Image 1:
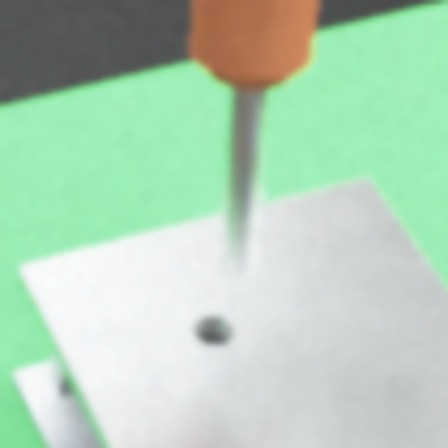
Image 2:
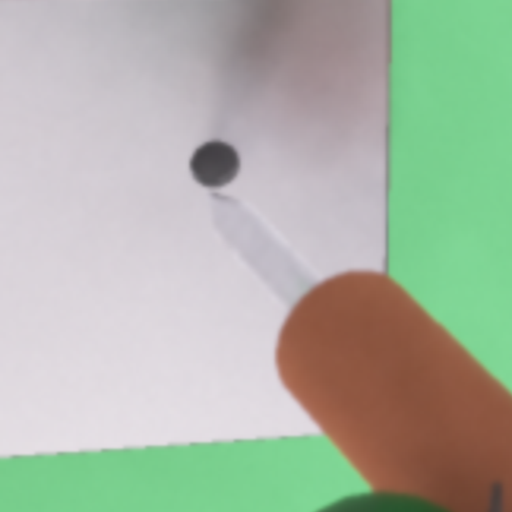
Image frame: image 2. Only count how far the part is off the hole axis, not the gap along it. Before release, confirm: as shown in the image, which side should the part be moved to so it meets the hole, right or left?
Right
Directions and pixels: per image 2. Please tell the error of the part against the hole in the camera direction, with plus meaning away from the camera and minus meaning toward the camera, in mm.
+1.4 mm
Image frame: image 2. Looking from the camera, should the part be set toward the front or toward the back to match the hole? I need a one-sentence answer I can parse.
It should be set toward the front.
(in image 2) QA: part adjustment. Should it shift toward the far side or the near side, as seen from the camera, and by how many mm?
Near side, 1.4 mm
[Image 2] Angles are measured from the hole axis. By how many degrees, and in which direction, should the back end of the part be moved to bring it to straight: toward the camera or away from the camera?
8.3°, toward the camera
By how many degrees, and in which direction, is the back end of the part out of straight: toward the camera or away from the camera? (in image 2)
8.3°, away from the camera
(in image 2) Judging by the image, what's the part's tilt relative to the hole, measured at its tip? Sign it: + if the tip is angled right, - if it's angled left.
-17.2°
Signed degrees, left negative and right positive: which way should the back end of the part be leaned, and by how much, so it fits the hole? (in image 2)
-17.2°
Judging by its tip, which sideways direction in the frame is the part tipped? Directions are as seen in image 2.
Left
